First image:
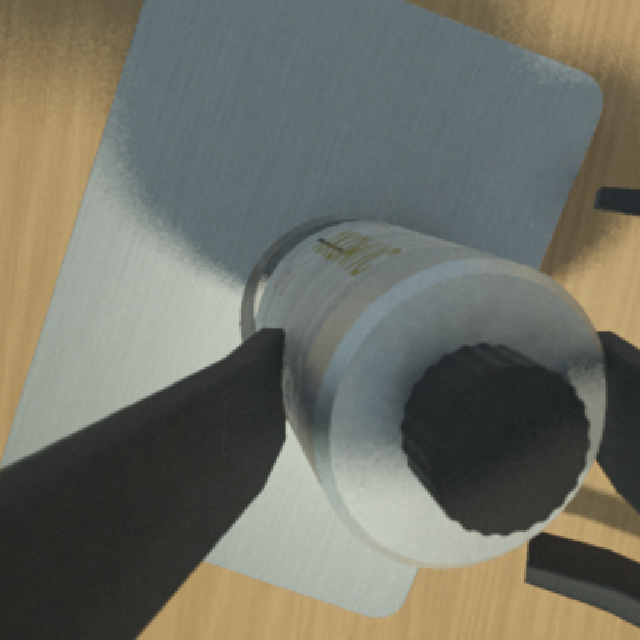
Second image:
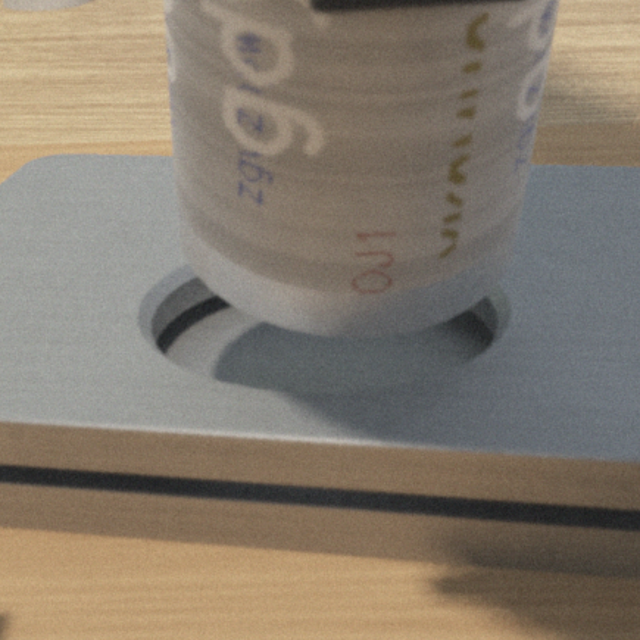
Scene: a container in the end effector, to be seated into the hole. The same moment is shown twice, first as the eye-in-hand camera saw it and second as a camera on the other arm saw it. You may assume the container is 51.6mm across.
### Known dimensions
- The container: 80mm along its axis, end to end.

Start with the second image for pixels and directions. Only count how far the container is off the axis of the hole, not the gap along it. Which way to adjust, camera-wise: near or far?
Far.

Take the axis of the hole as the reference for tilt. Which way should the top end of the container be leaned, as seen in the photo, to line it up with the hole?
Left

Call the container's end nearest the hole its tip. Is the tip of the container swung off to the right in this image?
No.

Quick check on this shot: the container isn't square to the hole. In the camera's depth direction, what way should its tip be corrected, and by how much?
Toward the camera, 19.2°

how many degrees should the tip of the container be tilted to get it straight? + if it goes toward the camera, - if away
+19.2°

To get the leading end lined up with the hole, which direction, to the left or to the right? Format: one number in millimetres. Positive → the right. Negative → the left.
-3.7

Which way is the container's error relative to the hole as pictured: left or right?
Right
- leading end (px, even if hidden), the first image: (360, 324)
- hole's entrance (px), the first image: (351, 324)
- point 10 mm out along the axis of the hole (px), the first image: (348, 333)
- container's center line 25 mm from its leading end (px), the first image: (392, 351)
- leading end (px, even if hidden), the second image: (345, 227)
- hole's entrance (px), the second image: (323, 303)
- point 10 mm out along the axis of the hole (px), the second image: (321, 245)
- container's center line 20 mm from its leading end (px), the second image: (351, 120)
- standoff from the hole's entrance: 13.9 mm
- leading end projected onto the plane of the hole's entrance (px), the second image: (346, 309)
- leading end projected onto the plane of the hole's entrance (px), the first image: (364, 313)

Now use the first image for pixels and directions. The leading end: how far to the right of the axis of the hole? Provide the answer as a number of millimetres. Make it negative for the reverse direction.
3.4

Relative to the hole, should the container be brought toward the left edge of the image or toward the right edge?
It should be brought toward the left edge.

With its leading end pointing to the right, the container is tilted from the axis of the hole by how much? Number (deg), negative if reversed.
-19.4

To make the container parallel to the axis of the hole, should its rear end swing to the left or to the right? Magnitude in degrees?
left, 19.4 deg
